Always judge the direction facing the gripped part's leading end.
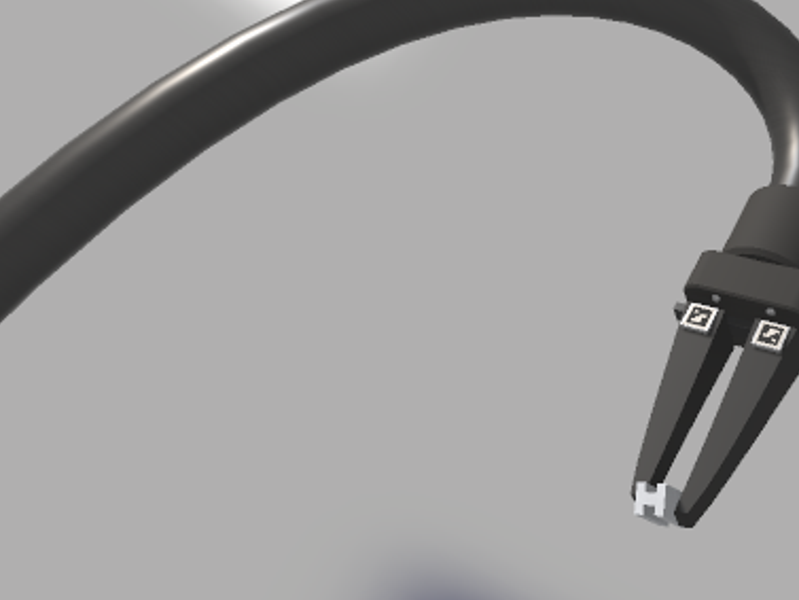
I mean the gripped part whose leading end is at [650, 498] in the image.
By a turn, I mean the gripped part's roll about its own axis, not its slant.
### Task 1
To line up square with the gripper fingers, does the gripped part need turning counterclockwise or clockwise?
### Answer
Clockwise
